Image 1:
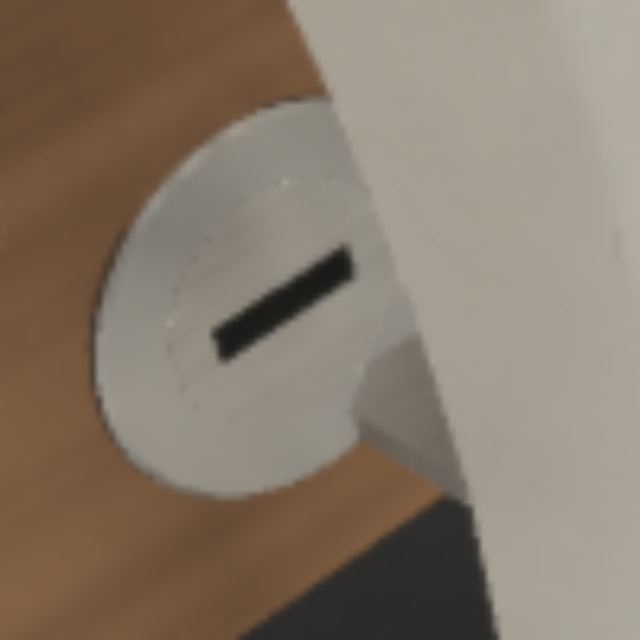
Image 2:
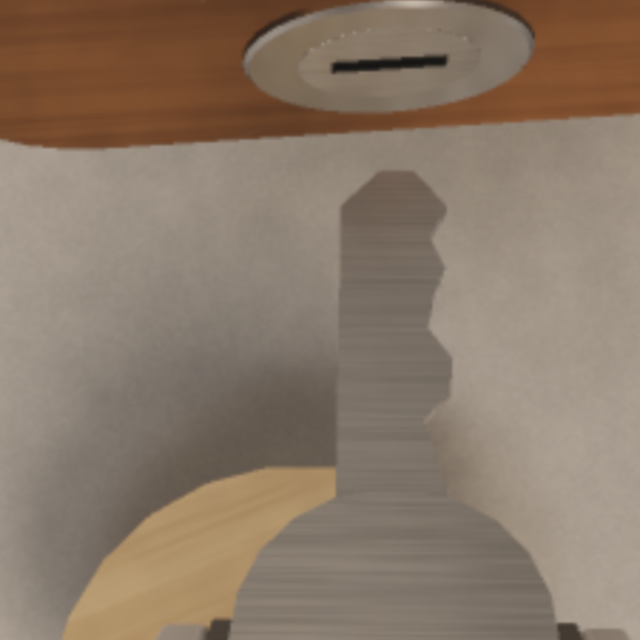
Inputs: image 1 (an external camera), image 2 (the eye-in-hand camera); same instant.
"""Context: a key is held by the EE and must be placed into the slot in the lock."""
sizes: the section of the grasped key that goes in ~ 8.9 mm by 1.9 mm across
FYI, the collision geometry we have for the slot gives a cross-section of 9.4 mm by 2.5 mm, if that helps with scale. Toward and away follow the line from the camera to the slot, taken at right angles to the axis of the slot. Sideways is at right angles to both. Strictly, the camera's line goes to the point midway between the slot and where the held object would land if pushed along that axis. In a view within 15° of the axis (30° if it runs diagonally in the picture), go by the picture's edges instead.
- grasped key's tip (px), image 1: [392, 363]
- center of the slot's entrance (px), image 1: [284, 303]
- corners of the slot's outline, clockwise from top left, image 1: [209, 329], [346, 241], [357, 276], [221, 365]
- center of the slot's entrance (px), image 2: [389, 63]
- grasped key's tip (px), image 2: [396, 175]
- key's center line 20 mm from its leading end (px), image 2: [395, 417]
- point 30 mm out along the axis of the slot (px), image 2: [414, 427]
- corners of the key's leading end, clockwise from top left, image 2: [380, 170], [413, 170], [413, 179], [380, 179]
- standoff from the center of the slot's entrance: 9.5 mm
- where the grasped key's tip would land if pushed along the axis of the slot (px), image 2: [389, 63]
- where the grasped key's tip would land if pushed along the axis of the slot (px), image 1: [284, 303]

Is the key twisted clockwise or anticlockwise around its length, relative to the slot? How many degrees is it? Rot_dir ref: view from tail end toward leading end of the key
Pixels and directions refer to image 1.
0°

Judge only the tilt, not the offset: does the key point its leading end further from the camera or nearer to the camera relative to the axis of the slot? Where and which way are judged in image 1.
further

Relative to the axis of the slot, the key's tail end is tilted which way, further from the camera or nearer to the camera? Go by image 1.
nearer

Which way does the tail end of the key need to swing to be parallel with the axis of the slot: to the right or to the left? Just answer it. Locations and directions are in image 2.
right

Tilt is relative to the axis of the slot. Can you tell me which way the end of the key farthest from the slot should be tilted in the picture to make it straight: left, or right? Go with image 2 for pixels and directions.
Right
